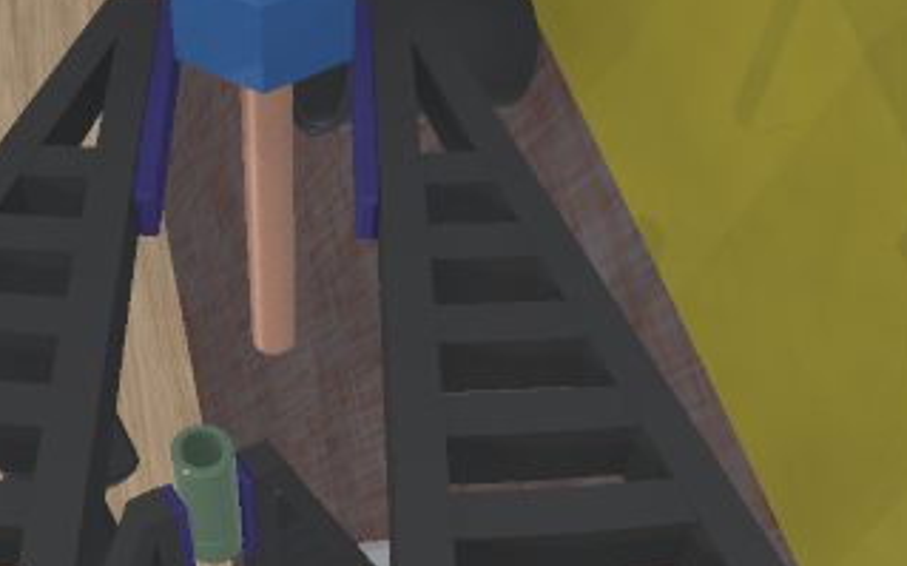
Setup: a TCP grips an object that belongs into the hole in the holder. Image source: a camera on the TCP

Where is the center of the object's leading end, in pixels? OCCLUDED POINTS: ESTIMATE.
(273, 341)
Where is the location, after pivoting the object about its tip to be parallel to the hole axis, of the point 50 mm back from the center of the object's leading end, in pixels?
(264, 16)
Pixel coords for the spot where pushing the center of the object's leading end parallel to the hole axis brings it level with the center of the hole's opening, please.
(278, 464)
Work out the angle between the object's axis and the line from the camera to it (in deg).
35°
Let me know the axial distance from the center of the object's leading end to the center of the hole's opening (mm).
29.5 mm
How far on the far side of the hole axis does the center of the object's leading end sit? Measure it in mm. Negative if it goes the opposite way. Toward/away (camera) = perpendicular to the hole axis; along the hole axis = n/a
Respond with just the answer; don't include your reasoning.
-3.2
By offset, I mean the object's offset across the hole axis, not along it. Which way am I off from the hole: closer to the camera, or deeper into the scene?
Closer to the camera.
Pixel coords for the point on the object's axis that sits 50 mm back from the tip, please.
(264, 16)
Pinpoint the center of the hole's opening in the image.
(202, 449)
